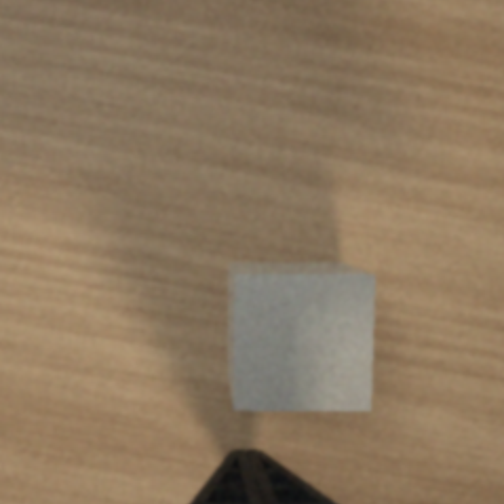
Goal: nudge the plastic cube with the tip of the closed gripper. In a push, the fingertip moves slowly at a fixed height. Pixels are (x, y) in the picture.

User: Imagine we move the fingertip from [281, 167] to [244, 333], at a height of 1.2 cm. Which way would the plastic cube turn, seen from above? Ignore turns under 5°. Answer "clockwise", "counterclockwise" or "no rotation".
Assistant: counterclockwise

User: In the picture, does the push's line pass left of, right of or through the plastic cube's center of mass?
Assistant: Left of it

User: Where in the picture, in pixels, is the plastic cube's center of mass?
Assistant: [293, 330]
